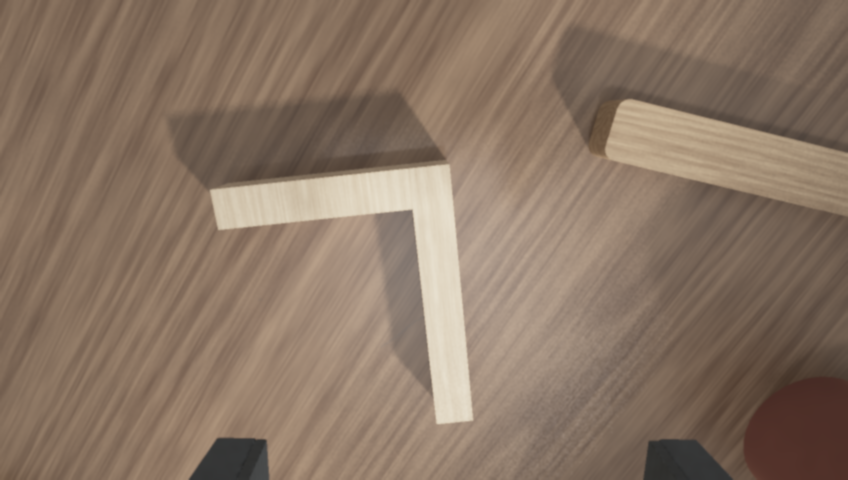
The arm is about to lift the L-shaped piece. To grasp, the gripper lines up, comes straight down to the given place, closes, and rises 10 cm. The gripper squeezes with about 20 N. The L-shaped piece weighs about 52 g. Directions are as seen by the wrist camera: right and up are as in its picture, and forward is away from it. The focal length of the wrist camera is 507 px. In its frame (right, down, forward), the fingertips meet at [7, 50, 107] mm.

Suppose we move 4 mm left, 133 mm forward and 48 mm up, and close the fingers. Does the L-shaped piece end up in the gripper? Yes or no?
Yes

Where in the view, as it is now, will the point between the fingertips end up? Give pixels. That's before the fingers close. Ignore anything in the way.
[430, 243]

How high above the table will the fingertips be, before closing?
13 mm

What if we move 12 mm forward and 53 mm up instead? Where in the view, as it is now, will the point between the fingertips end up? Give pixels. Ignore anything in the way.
[455, 226]

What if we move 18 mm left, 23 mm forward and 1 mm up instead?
[383, 430]

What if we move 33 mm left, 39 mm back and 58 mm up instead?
[230, 177]

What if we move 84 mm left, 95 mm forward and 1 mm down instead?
[232, 368]
